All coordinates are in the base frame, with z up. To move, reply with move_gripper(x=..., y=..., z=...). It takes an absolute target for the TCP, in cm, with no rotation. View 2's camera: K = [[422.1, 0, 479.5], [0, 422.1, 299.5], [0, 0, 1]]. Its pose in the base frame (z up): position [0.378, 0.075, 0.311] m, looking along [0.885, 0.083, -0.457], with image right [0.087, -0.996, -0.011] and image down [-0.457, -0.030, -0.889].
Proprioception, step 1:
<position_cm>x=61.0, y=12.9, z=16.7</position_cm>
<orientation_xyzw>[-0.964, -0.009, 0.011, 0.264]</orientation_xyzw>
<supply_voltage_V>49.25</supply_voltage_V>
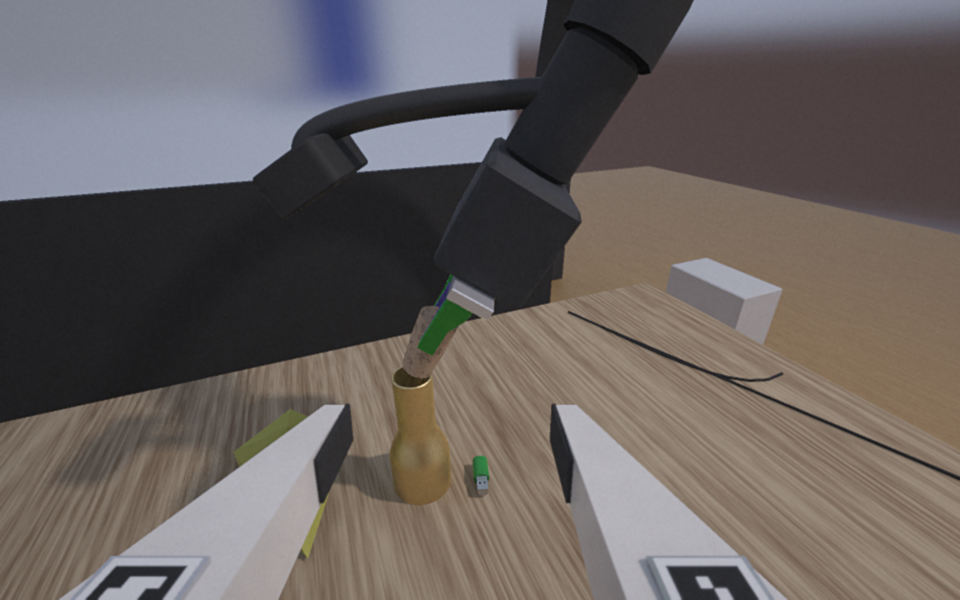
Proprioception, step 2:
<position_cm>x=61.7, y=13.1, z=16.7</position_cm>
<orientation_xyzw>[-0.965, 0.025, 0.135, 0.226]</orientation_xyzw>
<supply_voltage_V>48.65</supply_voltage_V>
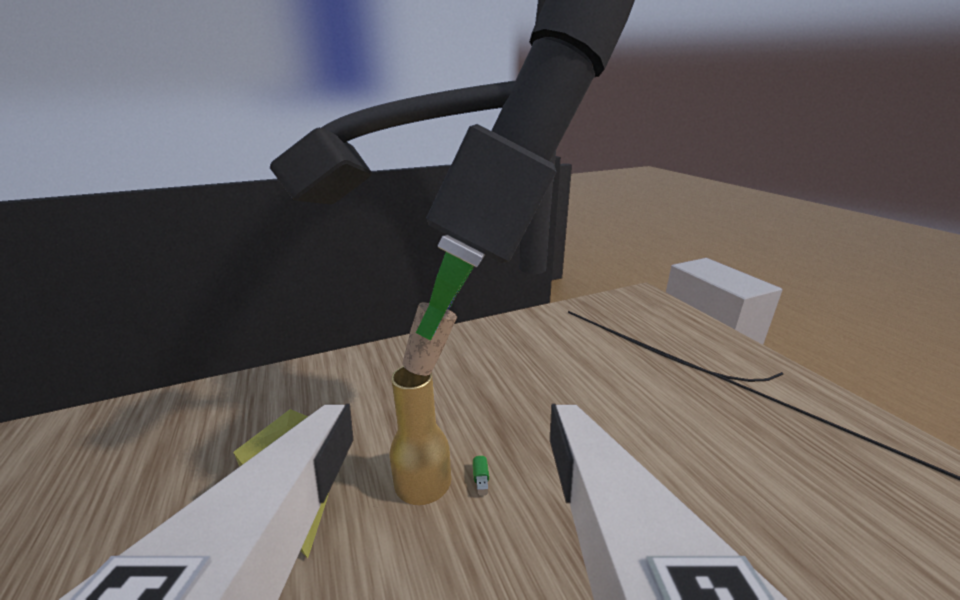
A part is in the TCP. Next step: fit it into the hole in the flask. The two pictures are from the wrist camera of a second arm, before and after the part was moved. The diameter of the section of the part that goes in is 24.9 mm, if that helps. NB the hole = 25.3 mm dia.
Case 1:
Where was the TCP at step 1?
x=61.0, y=12.9, z=16.7

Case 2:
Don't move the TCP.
move_gripper(x=61.7, y=13.1, z=16.7)

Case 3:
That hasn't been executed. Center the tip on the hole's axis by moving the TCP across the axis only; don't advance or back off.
move_gripper(x=61.6, y=13.5, z=16.7)

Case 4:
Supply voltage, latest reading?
48.65 V
